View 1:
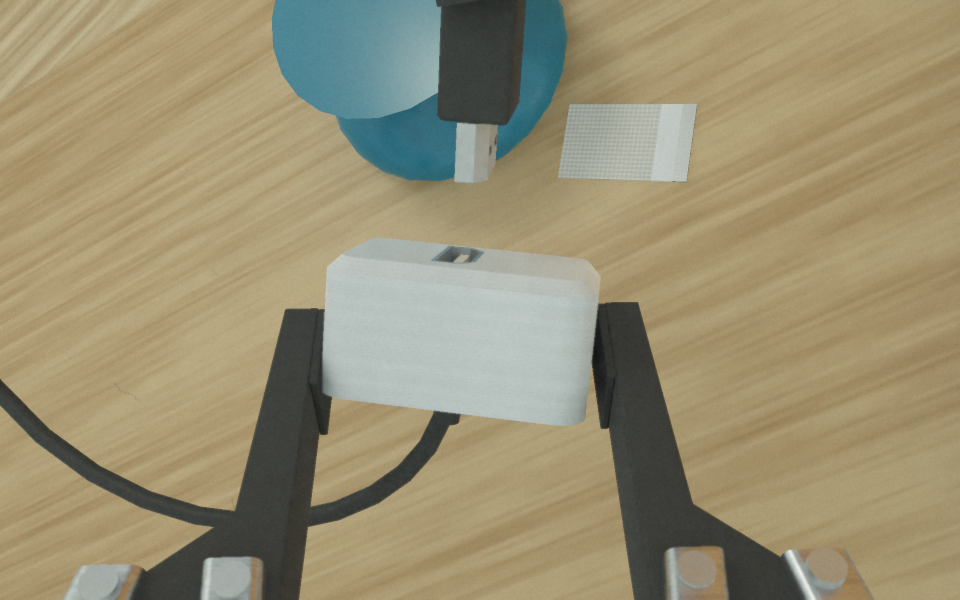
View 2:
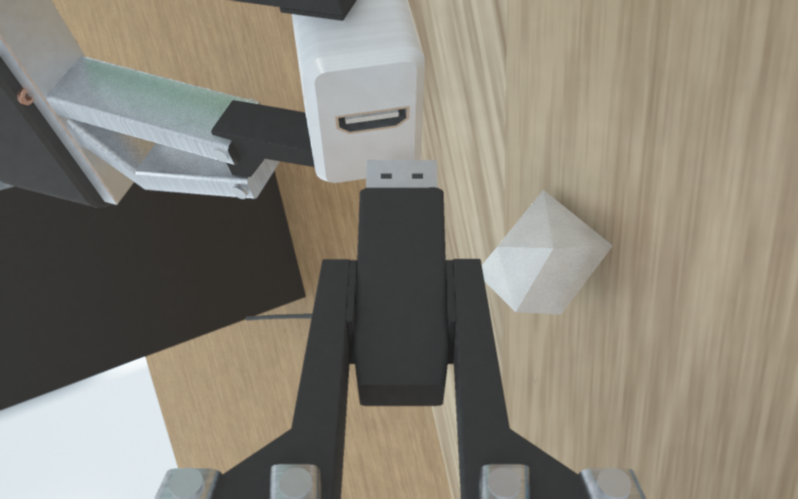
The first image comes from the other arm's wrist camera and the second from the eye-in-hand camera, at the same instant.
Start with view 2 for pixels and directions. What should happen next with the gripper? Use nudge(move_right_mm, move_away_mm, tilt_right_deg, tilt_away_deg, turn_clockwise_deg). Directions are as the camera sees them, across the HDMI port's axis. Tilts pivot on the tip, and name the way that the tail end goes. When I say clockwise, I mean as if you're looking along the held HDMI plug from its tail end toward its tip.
nudge(-3.7, -1.5, 11, 2, 1)
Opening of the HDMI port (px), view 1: (460, 255)
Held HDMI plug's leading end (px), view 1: (476, 171)
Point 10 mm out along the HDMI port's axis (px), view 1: (465, 188)
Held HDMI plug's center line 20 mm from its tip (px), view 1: (483, 35)
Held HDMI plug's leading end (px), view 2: (401, 166)
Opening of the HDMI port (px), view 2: (372, 120)
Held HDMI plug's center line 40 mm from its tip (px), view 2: (401, 344)
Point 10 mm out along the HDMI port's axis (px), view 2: (381, 157)
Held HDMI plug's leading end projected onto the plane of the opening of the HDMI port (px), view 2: (390, 121)
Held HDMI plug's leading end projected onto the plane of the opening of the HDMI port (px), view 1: (470, 252)
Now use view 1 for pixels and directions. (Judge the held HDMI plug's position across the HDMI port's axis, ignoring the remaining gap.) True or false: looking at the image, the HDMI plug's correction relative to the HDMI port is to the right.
False
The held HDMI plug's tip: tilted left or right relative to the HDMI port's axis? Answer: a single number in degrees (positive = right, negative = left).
2
